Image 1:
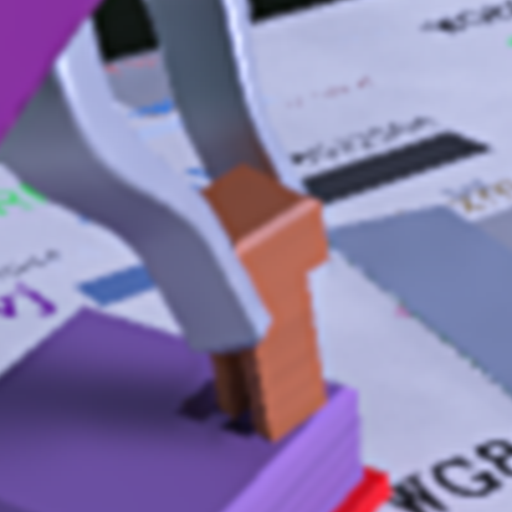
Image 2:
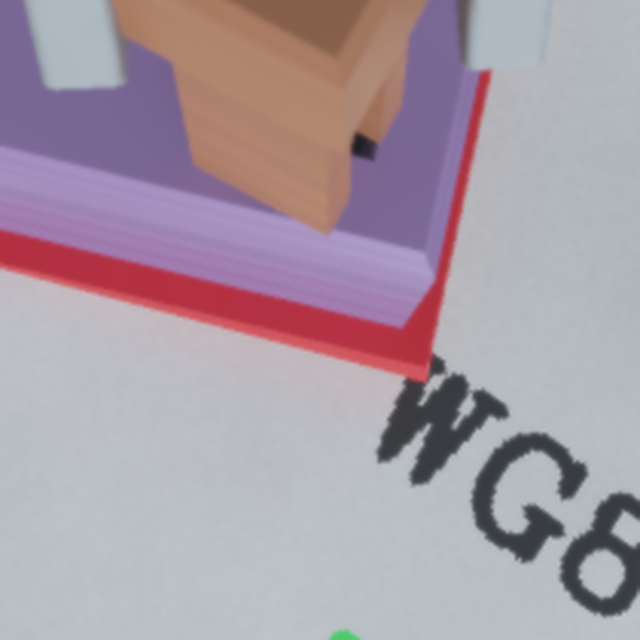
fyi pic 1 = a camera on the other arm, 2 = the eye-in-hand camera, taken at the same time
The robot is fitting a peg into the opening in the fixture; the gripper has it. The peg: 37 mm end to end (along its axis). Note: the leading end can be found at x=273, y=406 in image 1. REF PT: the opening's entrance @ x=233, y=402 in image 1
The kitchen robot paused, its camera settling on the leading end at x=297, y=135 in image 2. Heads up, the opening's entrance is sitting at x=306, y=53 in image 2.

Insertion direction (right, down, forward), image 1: [0.12, 0.91, 0.39]
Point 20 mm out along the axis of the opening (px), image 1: x=224, y=287
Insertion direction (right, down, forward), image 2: [-0.12, 0.03, 0.99]

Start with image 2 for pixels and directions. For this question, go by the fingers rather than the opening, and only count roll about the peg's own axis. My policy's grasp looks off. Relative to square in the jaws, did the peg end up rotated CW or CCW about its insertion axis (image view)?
CW

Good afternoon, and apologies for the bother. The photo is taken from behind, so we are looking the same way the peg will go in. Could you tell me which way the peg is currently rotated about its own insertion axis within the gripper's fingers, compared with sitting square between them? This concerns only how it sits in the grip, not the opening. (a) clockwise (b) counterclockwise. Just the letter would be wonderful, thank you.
a
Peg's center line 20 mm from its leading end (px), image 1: x=255, y=299
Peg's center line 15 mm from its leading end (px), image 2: x=293, y=52
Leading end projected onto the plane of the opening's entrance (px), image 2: x=296, y=139

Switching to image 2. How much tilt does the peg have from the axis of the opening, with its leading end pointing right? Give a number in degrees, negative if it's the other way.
7

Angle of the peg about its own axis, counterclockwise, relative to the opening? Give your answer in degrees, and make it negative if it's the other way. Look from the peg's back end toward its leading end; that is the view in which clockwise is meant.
-17

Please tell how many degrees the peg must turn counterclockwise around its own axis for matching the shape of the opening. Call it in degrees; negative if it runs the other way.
17
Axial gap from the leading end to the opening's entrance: 1.0 mm
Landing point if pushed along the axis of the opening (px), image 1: x=273, y=412

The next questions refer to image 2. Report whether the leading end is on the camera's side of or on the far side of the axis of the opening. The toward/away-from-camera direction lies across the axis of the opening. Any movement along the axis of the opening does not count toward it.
Camera's side

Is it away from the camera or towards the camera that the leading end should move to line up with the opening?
Away
